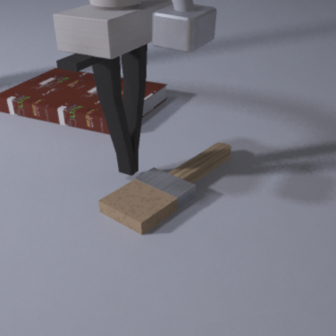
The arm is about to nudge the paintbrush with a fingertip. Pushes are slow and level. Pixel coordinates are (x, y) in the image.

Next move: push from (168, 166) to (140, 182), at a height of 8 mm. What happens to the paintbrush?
It slides, and turns counterclockwise by about 15° (seen from above).
